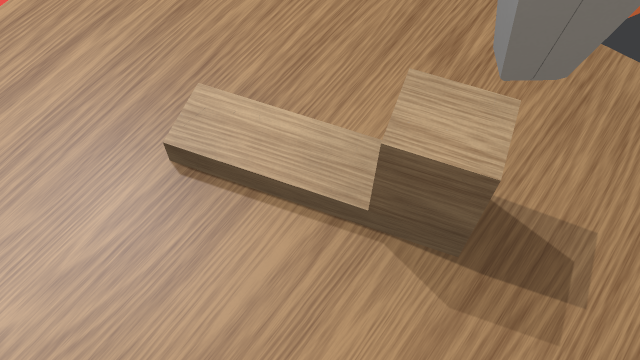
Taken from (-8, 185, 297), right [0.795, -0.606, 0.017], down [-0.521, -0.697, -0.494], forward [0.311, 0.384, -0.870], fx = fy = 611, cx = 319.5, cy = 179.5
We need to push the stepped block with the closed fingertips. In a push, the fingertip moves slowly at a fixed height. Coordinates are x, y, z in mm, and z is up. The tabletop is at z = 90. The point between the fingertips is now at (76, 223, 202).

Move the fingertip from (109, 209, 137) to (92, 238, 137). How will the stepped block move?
It slides along with almost no turn.
